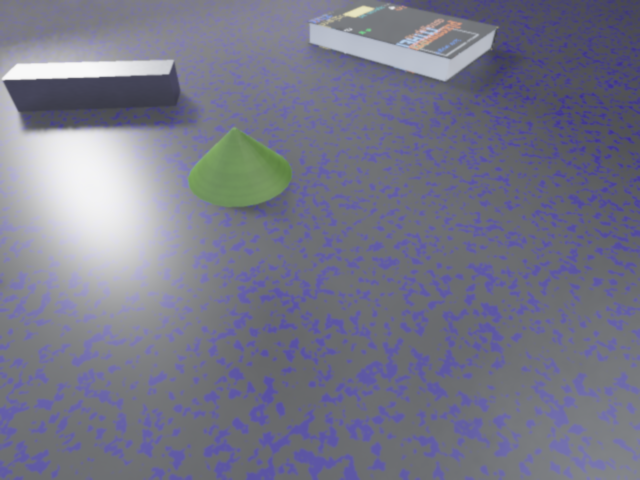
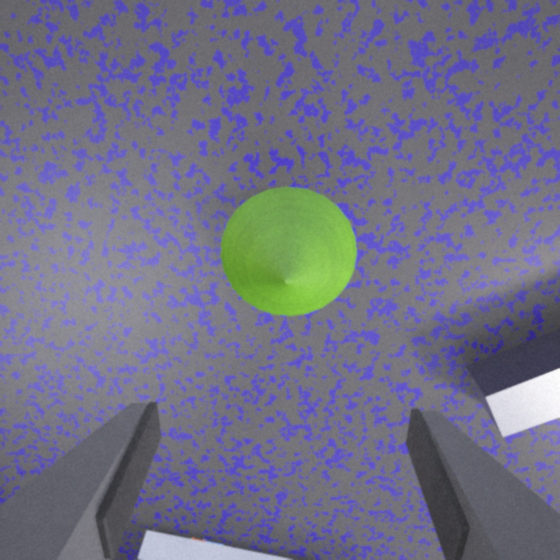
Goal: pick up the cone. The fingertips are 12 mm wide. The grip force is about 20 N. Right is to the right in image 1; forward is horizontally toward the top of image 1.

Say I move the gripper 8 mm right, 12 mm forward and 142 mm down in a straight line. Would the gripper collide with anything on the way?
Yes
